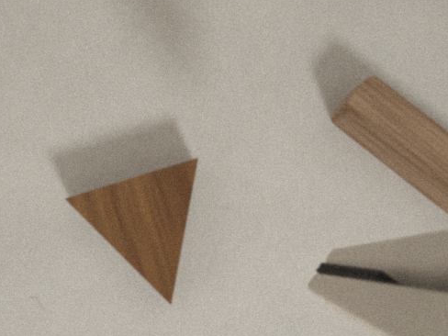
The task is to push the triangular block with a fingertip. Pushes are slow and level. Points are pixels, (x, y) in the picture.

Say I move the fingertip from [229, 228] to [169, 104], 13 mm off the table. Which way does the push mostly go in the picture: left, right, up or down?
up

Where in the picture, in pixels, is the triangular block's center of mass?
[145, 220]

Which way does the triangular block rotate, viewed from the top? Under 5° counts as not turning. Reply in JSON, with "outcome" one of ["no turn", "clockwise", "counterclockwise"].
{"outcome": "counterclockwise"}
